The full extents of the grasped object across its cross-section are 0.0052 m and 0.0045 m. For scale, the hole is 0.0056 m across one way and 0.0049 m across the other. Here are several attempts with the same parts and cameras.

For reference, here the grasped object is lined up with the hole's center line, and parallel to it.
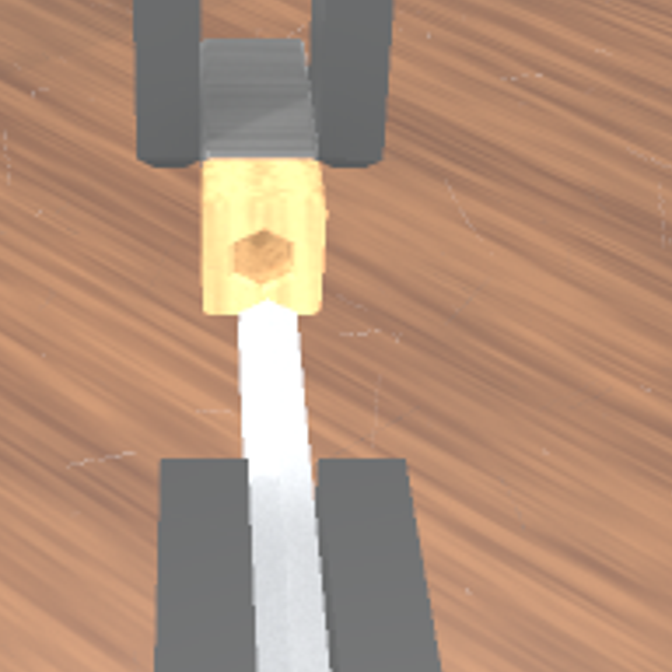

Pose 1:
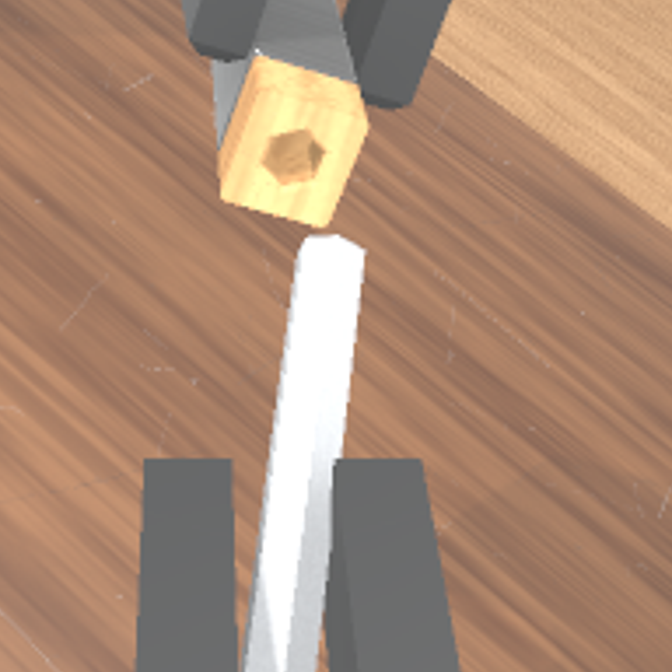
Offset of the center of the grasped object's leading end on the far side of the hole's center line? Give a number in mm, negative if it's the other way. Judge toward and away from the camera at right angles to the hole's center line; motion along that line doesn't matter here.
-3.5

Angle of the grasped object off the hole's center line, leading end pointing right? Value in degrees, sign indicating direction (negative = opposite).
15
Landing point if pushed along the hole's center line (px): (307, 121)
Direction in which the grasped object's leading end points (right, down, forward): [0.14, -0.90, 0.41]

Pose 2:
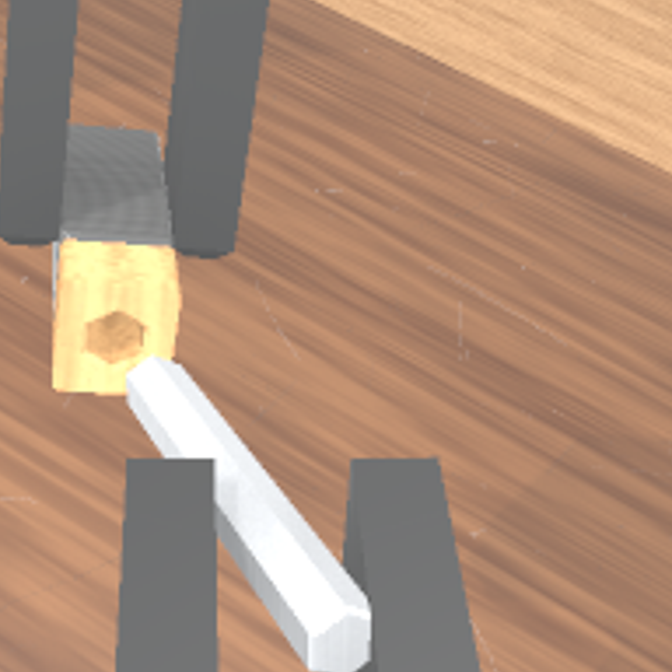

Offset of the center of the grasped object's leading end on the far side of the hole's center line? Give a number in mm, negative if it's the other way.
-1.8

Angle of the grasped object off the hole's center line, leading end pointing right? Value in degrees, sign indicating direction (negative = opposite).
-14
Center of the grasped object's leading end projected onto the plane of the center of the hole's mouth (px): (146, 321)
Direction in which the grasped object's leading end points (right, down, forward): [-0.34, -0.37, 0.86]

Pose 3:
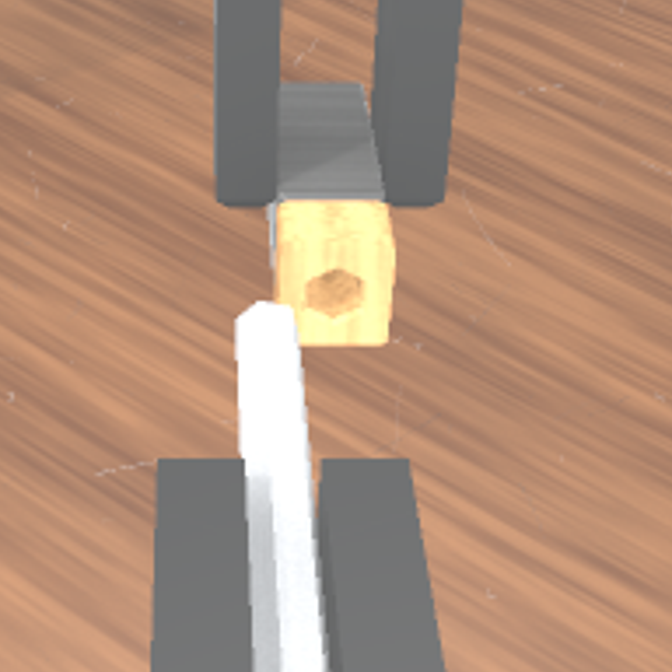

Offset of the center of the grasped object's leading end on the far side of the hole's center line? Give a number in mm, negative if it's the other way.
-8.5

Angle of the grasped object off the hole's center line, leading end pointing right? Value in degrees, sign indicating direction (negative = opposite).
0
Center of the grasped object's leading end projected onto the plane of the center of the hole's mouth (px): (260, 225)
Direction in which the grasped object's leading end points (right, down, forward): [-0.02, -0.61, 0.79]
